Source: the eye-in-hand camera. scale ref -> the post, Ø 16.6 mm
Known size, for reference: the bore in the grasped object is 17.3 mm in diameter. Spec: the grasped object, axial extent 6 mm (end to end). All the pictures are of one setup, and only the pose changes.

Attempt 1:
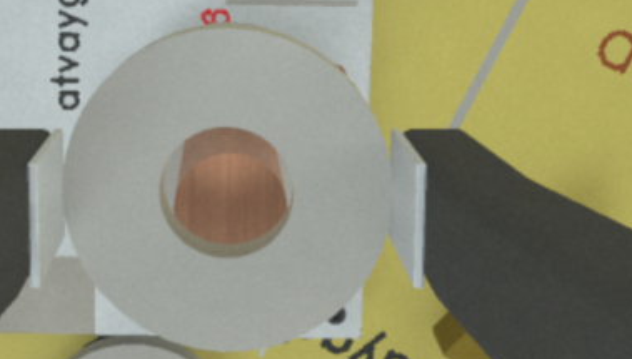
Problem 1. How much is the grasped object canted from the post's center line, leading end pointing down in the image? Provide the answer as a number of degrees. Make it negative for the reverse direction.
0.0
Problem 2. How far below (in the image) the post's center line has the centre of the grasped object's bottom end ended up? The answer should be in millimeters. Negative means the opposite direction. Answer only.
-7
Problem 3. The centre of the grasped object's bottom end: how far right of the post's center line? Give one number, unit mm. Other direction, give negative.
0
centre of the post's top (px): (230, 209)
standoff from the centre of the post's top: 12 mm

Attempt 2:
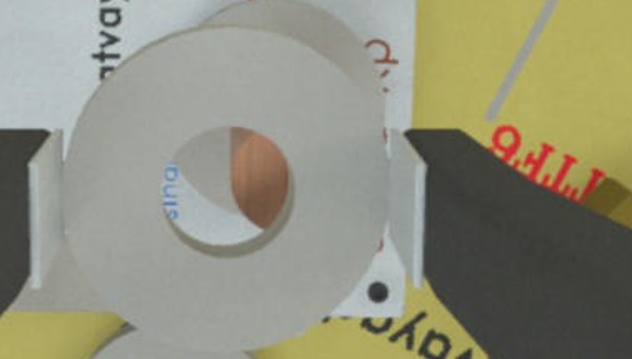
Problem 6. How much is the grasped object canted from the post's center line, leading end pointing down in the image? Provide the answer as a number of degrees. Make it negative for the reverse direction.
0.9
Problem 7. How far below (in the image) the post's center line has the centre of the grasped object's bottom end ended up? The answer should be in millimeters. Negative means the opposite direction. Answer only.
-2
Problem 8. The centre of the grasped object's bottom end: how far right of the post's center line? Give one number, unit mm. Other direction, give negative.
-9
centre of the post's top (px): (288, 179)
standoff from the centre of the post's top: 11 mm

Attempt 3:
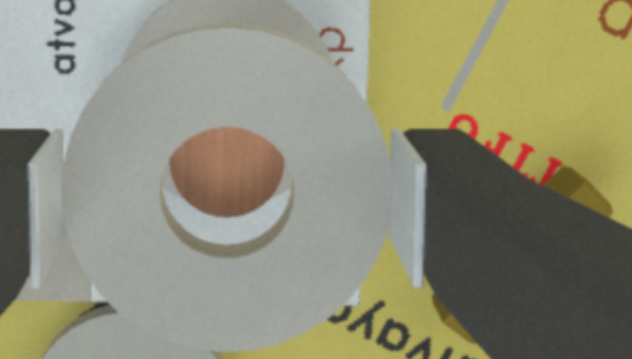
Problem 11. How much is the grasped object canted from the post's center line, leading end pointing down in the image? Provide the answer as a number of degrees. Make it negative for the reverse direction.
0.0
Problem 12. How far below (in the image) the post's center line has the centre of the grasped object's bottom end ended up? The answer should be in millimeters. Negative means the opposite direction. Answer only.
0
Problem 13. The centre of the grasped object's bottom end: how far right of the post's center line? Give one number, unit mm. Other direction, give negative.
0
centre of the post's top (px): (226, 161)
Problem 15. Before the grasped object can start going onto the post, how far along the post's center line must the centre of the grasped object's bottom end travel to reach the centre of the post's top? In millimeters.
Can't tell exactly when looking along the axis: about 2 to 19 mm. A look from the side would settle it.

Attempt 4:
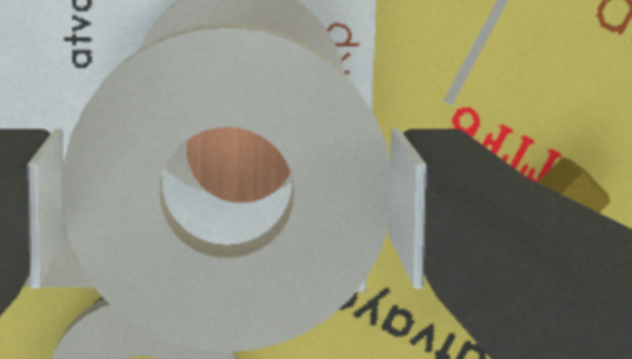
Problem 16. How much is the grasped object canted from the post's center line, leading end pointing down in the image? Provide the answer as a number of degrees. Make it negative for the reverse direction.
0.0
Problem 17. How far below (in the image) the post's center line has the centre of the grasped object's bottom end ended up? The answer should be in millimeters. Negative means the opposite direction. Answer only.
0
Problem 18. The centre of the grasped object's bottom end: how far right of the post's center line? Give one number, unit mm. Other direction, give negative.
-2
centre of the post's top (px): (241, 149)
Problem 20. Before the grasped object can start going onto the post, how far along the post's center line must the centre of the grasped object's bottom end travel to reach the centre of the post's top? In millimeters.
Can't tell exactly when looking along the axis: about 10 to 27 mm. A look from the side would settle it.

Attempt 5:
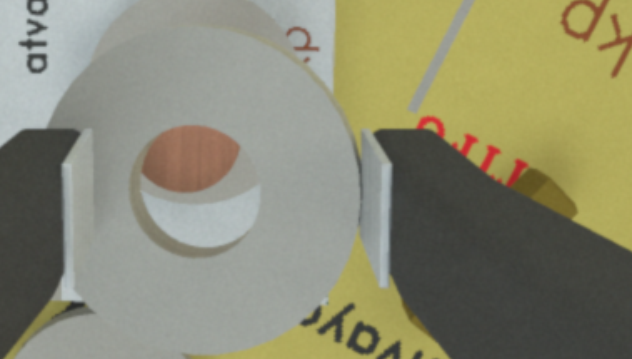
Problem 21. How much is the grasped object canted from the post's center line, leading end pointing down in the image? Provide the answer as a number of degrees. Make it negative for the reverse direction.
0.2
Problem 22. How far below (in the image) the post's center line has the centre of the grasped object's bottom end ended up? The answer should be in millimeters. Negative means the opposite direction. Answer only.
4
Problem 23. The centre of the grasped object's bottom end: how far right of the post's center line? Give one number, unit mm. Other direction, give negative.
3
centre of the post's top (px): (184, 137)
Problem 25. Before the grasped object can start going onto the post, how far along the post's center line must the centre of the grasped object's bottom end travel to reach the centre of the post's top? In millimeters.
Can't tell exactly when looking along the axis: about 6 to 23 mm. A look from the side would settle it.

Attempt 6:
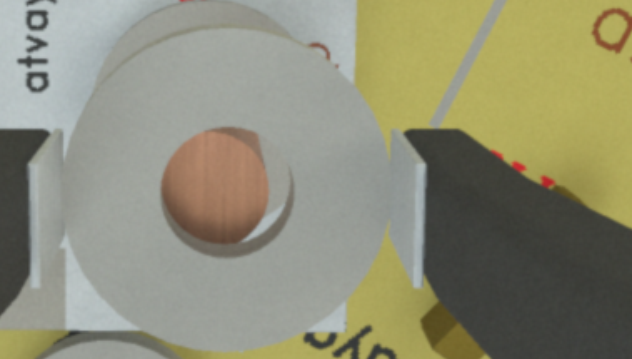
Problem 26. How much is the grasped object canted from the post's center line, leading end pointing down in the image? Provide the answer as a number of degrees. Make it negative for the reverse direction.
0.0
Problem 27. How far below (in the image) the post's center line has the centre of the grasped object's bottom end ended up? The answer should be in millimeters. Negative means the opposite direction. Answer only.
-2
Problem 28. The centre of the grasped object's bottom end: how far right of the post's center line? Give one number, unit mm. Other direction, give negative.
2
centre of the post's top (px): (207, 191)
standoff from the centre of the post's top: 2 mm

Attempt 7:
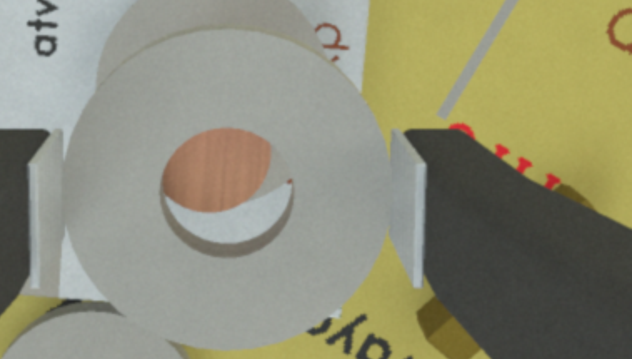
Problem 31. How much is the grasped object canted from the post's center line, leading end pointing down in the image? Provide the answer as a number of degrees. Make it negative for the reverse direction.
-2.1
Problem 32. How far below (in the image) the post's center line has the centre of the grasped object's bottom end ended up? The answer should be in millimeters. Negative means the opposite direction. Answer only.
4
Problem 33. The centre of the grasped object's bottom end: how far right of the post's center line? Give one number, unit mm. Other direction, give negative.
2
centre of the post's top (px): (209, 152)
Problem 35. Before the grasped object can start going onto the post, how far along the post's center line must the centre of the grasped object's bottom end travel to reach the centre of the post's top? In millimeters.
Can't tell exactly when looking along the axis: about 0 to 8 mm. A look from the side would settle it.

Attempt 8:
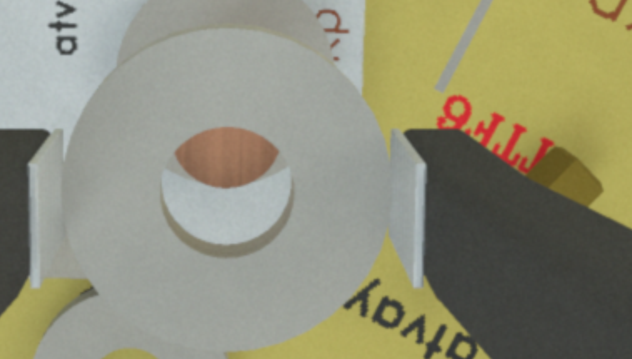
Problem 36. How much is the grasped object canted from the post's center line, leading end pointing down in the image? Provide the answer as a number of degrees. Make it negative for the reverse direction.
0.0
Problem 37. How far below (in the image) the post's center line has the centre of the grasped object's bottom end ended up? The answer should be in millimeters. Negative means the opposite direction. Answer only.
3
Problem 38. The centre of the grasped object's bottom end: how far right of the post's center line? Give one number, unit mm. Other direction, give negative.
0
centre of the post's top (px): (226, 133)
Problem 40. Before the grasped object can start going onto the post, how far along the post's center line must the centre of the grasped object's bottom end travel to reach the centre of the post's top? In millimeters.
Can't tell exactly when looking along the axis: about 7 to 24 mm. A look from the side would settle it.
